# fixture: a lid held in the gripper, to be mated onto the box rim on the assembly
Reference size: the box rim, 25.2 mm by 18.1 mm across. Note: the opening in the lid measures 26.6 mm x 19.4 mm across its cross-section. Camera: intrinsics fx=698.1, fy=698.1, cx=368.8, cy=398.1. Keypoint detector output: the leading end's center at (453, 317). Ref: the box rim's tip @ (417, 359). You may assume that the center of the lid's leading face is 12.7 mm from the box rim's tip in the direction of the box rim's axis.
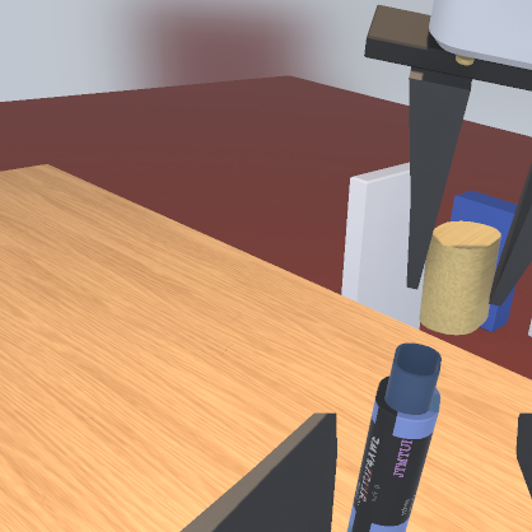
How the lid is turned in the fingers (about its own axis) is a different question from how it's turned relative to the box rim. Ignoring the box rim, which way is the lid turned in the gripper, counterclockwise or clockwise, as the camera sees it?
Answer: It's turned clockwise in the gripper.

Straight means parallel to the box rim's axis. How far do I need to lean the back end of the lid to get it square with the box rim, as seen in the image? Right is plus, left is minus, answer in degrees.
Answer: 7°

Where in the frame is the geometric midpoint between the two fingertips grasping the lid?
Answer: (453, 290)

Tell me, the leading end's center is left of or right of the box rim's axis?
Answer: Right

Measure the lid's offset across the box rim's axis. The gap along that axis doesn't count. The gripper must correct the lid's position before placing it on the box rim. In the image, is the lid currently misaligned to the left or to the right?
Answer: To the right

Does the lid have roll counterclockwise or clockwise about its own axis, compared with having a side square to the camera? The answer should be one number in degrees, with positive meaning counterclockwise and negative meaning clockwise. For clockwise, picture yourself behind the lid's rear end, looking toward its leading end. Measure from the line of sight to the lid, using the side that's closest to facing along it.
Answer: -21

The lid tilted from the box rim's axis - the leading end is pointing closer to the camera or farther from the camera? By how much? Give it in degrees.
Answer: 0°

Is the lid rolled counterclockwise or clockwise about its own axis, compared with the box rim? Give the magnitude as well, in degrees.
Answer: 22° clockwise

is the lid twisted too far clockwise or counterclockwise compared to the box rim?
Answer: clockwise

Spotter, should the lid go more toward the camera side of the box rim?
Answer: Yes

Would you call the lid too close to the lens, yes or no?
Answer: No

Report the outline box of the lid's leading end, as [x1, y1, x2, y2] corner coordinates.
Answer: [419, 301, 487, 335]
